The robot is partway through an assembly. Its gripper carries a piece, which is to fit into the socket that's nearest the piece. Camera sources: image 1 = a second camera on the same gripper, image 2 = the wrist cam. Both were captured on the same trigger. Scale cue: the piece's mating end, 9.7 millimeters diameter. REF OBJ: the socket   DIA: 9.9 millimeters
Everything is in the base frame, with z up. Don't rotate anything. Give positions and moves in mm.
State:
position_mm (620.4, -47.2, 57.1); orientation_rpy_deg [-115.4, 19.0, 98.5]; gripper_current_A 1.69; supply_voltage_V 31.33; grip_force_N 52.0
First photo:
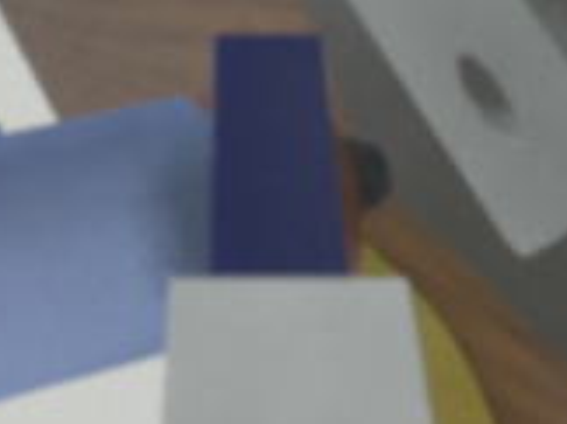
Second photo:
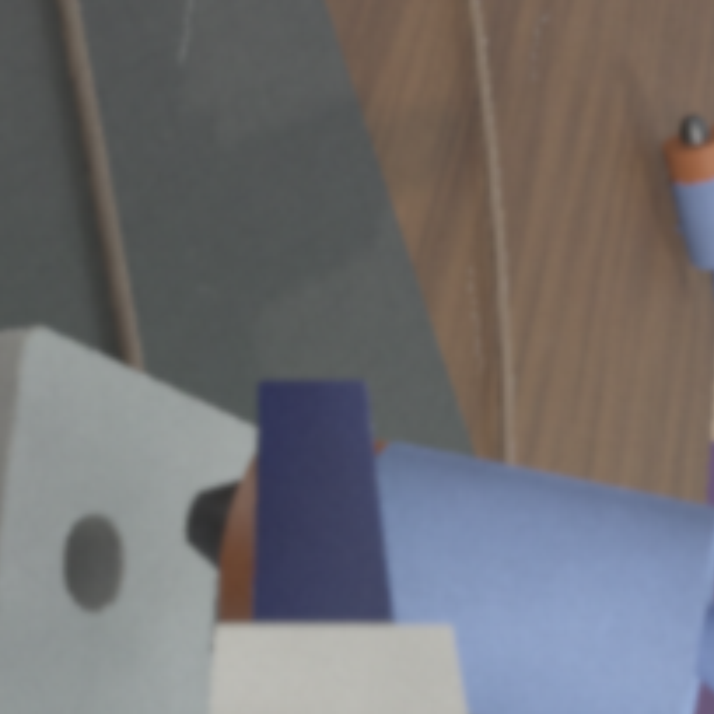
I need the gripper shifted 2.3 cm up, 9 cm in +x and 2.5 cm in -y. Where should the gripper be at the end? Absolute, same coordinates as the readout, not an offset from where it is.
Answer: (710.4, -72.2, 80.1)
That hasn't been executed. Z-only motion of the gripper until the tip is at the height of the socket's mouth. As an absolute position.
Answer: (620.4, -47.2, 44.8)
